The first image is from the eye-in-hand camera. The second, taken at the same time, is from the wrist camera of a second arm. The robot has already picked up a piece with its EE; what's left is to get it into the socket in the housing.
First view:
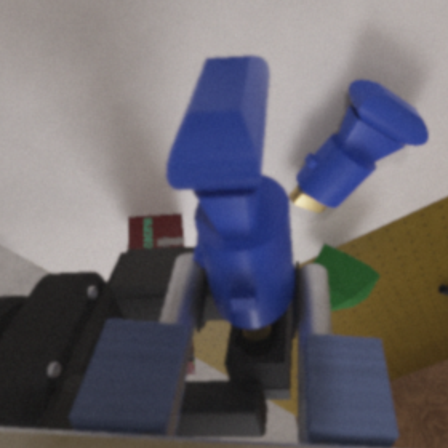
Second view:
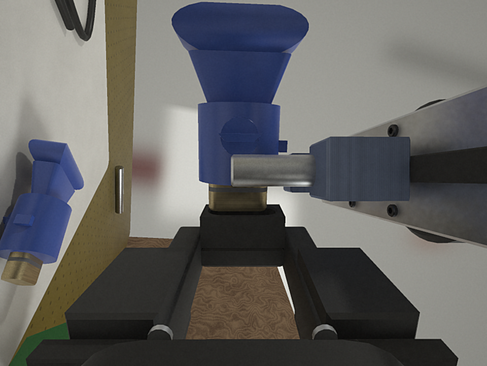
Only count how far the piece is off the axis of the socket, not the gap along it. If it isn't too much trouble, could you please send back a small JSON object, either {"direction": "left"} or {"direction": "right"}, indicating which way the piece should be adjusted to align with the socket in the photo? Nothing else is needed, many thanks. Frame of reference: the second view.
{"direction": "right"}
